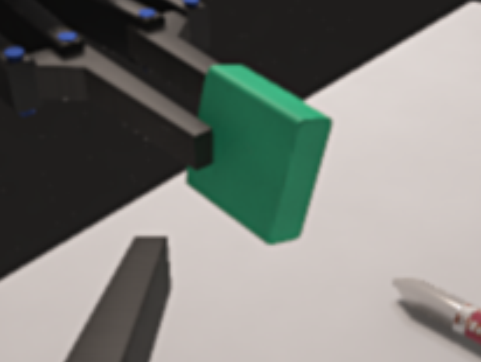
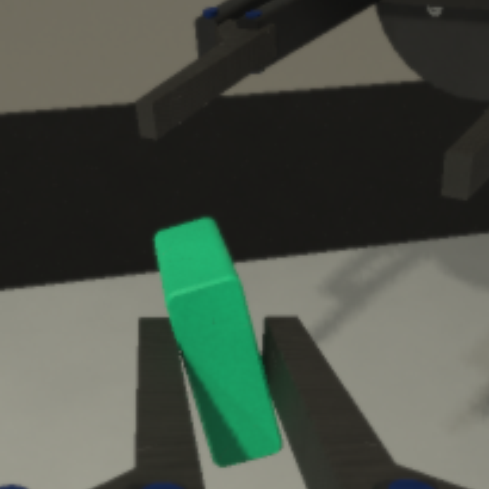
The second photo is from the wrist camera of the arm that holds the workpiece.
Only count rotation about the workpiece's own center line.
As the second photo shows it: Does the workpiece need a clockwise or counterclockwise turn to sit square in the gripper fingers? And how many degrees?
17 deg clockwise
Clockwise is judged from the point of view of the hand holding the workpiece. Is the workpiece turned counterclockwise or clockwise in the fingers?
counterclockwise
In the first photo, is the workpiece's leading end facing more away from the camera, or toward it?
toward
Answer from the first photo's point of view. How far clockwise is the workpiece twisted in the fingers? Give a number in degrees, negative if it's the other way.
17
